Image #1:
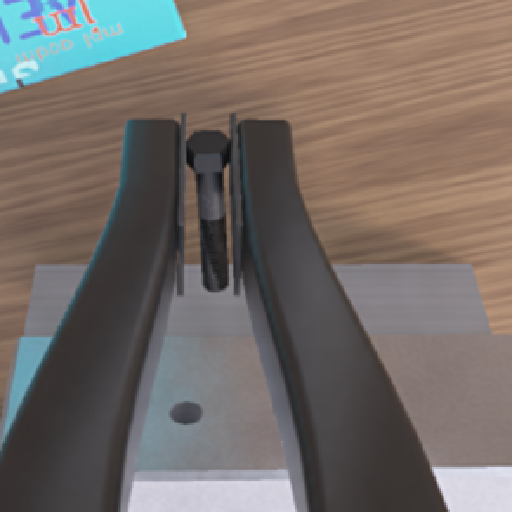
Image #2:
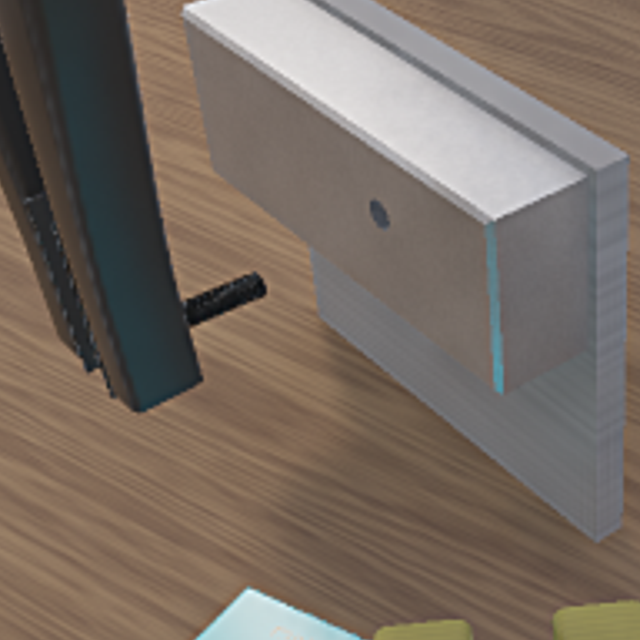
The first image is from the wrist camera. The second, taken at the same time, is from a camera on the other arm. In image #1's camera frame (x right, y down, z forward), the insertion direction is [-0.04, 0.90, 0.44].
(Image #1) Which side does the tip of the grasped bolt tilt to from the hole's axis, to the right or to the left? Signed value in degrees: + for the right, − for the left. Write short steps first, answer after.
Tip at [216, 284]
20 mm back along its center line: [209, 173]
If it were straight, that would be at [218, 166]
The difference has a component of 9.5 px to the left
At about 7.3 px/mm, that's 9.5 / 7.3 = 1.3 mm
Its rear end leans asin(1.3 / 20) = 4° that way, so its tip points to the right
Final answer: +4
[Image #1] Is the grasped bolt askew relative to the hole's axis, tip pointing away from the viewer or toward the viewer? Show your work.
If it were straight, the grasped bolt would be seen about 52° from end-on
It's seen about 48° from end-on
Its rear end leans 52 - 48 = 4° toward the viewer, so its tip points away from the viewer
Final answer: away
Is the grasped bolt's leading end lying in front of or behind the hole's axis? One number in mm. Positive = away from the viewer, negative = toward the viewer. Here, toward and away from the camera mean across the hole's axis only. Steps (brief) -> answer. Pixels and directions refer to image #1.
Image #1: tip at [216, 284], hole at [186, 412]
Image #2: tip at [259, 284], hole at [379, 214]
Let g be the gap along the axis, d the offset away from image #1's camera, and s the offset to the right in image #1
s ≈ 4.0 mm
In image #1 it looks 17.8 mm out along the axis: 0.74 g + 0.68 d - 0.01 s = 17.8
In image #2 it looks 2.2 mm across the axis (down is positive): 0.79 d - 0.62 s = 2.2
Solving: g = 18.7 mm, d = 5.9 mm
Final answer: +5.9
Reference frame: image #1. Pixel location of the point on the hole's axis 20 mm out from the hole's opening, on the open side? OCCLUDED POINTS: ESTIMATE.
[187, 303]
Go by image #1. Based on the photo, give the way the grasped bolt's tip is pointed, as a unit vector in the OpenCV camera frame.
[0.02, 0.86, 0.51]
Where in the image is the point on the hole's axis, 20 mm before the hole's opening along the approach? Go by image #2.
[261, 266]
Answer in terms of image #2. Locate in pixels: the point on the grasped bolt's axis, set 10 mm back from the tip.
[199, 309]
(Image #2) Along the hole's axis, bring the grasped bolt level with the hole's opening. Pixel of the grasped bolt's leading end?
[367, 236]
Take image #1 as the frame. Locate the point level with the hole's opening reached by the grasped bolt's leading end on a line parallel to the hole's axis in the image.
[213, 384]
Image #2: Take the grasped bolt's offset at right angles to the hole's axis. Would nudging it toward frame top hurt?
No
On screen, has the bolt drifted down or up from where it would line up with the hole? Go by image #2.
Down
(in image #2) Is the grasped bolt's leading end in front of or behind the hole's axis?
behind
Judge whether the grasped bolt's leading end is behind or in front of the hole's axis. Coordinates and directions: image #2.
behind
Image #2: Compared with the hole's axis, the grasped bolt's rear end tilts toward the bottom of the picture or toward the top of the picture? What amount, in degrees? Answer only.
up, 1°
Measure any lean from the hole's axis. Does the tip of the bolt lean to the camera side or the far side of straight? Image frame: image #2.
It leans to the far side, by 6°.
